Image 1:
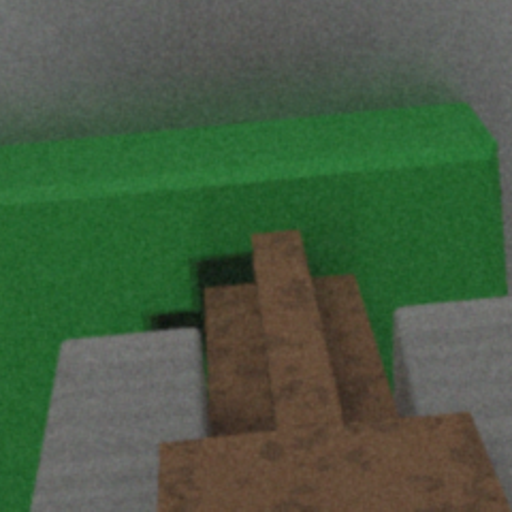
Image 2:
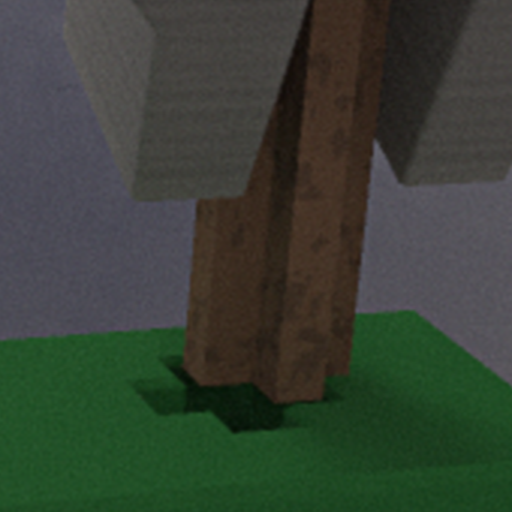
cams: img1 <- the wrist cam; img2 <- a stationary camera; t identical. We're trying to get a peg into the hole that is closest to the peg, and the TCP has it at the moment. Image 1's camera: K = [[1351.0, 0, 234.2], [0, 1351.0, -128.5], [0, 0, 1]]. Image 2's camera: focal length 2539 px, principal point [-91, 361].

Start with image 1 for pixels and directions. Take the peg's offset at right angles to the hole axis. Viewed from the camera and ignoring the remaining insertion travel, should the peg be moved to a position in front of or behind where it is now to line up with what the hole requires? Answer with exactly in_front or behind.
behind

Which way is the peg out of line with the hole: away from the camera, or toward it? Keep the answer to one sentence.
It is out of line toward the camera.

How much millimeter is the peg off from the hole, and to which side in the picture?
4.4 mm to the right

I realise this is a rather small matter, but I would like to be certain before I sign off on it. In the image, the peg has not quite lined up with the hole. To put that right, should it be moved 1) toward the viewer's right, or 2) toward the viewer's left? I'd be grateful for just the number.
2

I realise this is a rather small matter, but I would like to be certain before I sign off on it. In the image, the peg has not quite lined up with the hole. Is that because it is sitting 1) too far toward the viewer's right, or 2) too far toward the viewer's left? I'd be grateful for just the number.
1
